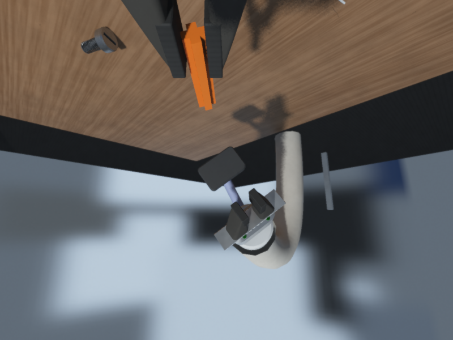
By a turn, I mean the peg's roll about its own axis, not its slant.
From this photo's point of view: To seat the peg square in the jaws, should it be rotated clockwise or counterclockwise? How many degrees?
16° clockwise

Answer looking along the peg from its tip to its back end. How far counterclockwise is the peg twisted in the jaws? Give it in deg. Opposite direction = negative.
-16

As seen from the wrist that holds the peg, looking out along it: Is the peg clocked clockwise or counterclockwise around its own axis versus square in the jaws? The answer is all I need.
counterclockwise
